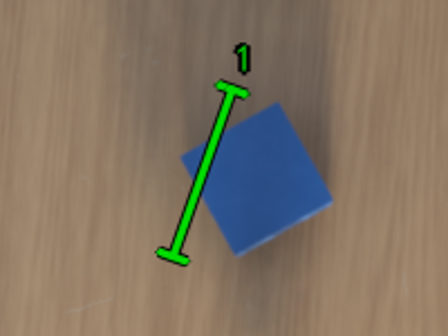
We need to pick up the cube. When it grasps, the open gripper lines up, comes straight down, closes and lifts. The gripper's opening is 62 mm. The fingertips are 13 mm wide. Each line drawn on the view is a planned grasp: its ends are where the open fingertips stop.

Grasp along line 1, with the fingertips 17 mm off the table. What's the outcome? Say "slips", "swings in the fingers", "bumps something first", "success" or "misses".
slips
